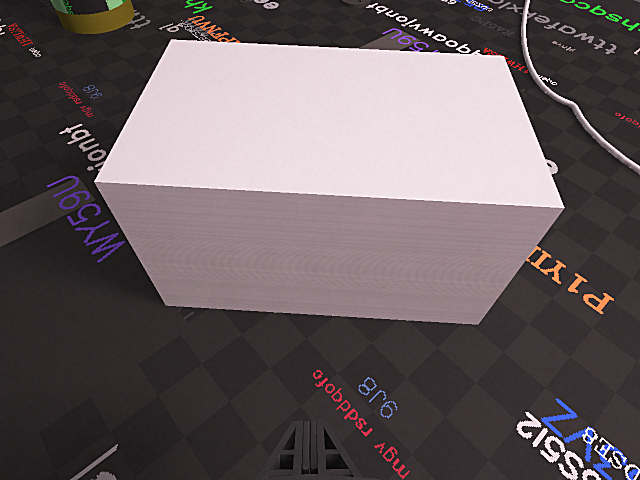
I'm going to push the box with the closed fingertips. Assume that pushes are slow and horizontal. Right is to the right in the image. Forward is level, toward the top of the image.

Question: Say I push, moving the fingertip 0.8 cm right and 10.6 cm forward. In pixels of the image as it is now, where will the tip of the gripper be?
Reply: (334, 162)

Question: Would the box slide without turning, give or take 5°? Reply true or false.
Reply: true

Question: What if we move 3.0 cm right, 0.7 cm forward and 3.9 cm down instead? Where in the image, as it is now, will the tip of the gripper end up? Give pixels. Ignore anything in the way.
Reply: (396, 445)

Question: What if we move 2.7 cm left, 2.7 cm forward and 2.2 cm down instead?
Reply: (230, 370)

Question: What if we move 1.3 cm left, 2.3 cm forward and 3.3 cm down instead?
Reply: (274, 393)

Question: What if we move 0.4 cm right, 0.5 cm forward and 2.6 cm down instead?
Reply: (323, 445)

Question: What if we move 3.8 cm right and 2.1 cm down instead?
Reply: (437, 459)
